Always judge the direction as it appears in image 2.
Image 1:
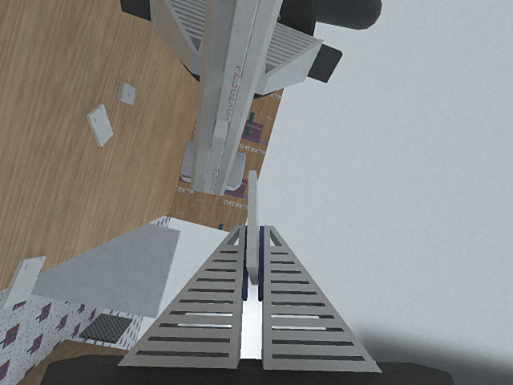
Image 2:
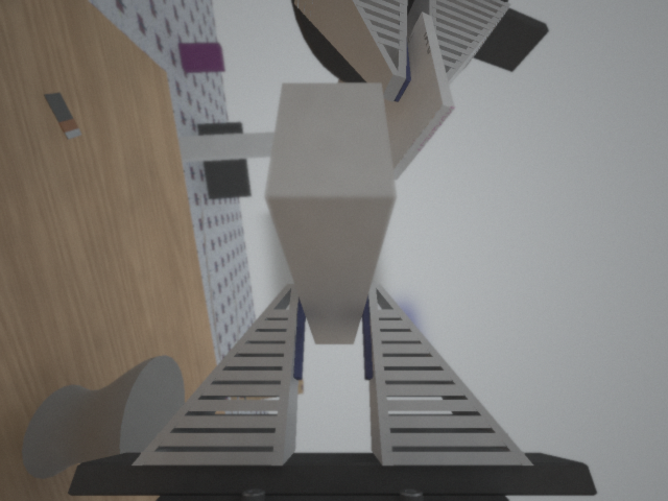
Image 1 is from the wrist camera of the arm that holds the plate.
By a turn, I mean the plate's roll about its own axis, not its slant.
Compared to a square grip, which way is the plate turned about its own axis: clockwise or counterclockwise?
clockwise
